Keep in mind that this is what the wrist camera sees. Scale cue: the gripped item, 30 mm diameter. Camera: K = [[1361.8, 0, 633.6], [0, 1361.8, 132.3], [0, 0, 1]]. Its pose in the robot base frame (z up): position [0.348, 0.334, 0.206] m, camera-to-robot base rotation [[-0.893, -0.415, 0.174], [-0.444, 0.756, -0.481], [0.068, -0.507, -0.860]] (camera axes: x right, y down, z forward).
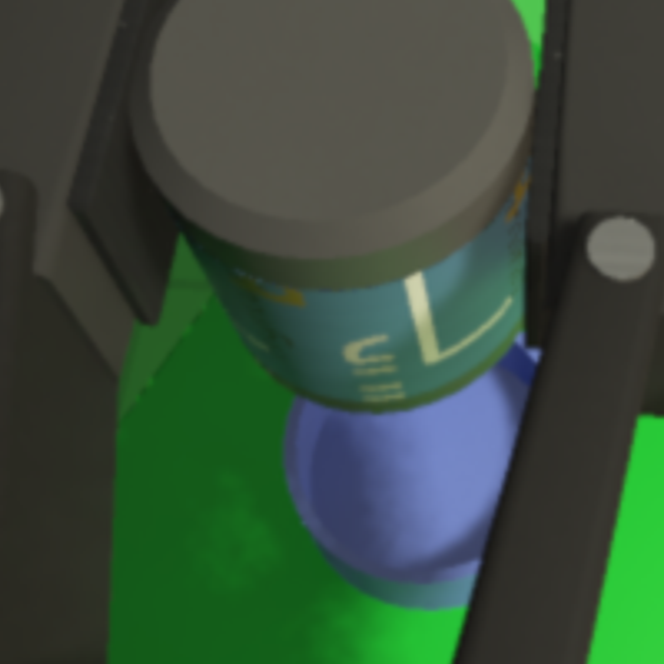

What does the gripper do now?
It's lined up and straight, so guide it straight in.
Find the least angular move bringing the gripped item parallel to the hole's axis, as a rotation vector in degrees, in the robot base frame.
[1, 0, 0]
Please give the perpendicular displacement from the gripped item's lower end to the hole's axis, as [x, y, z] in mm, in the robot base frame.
[0.1, -1.7, 0.0]
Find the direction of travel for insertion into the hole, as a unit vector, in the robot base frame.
[0.00, 0.00, -1.00]
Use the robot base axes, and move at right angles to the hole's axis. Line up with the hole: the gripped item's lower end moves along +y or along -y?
-y
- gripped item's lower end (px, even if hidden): (387, 272)
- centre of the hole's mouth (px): (430, 436)
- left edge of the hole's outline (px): (297, 467)
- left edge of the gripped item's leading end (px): (254, 302)
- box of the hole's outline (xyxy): [296, 315, 560, 570]
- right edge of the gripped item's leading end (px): (516, 244)
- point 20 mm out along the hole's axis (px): (420, 384)
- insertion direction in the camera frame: [-0.07, 0.51, 0.86]
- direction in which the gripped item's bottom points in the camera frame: [-0.05, 0.49, 0.87]
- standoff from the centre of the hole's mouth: 56.1 mm
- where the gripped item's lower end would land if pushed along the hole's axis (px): (424, 448)
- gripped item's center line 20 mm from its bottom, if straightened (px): (367, 175)
